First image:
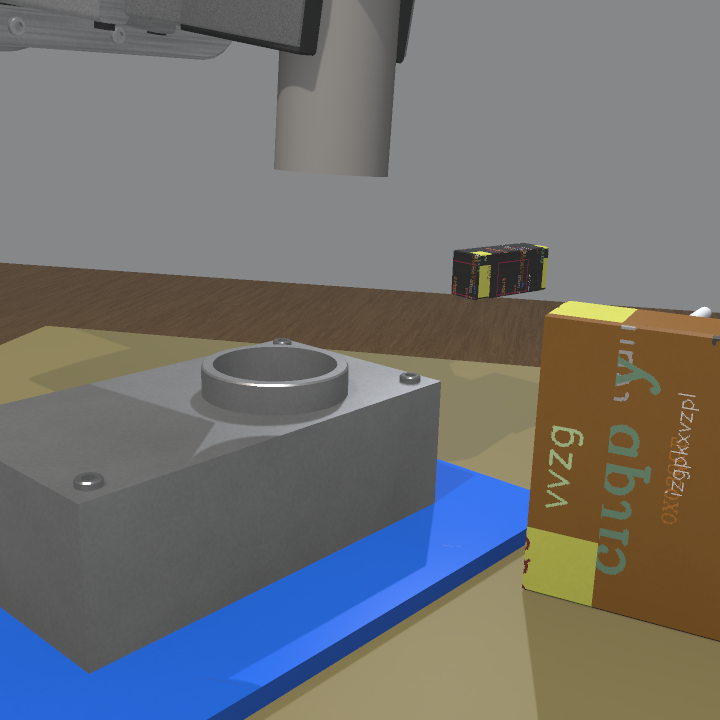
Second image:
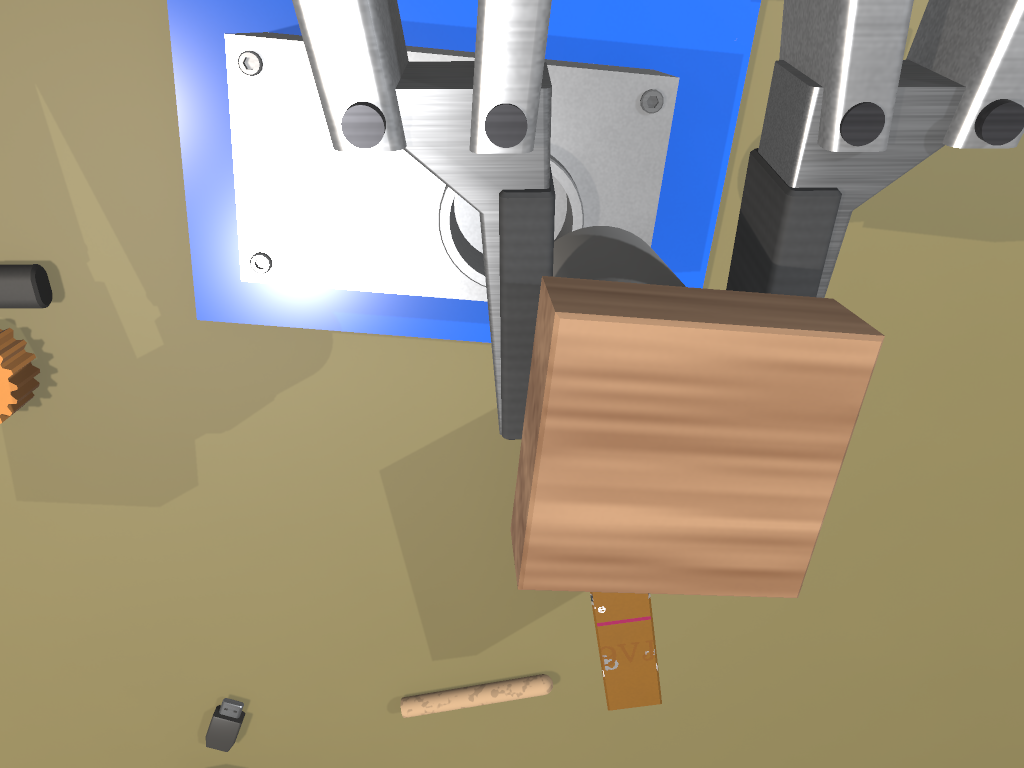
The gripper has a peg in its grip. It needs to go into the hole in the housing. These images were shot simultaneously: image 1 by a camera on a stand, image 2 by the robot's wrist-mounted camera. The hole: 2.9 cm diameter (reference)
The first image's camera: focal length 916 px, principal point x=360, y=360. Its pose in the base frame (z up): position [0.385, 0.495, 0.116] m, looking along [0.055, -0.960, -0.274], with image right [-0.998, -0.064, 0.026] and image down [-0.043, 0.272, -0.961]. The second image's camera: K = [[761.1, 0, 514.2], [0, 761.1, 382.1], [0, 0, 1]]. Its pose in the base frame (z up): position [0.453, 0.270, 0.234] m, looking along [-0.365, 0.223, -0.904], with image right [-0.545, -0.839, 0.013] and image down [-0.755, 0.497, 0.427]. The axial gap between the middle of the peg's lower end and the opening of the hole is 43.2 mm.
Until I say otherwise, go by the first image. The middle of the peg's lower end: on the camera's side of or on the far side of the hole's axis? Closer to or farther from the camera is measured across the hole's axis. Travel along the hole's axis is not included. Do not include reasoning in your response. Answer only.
Far side
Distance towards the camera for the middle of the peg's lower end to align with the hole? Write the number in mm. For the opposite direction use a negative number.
9.5
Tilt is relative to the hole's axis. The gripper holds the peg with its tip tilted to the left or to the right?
The tip is tilted to the left.
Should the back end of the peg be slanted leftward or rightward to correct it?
It should be slanted leftward.
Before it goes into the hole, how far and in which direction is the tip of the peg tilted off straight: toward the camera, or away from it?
3° toward the camera
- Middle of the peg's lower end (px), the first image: x=330, y=172
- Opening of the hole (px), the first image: x=275, y=363
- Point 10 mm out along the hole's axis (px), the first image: x=275, y=321
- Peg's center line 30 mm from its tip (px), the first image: x=338, y=36
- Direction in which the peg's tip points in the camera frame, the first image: [-0.07, 0.97, 0.22]
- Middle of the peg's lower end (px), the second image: x=596, y=296
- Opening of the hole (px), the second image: x=511, y=222
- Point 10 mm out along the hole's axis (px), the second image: x=511, y=233
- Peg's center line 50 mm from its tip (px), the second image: x=665, y=424
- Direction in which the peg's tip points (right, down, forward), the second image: [-0.08, -0.43, 0.90]
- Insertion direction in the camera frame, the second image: [-0.01, -0.43, 0.90]
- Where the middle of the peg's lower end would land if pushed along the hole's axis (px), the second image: x=576, y=236
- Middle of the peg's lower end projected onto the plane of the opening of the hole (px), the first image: x=327, y=352
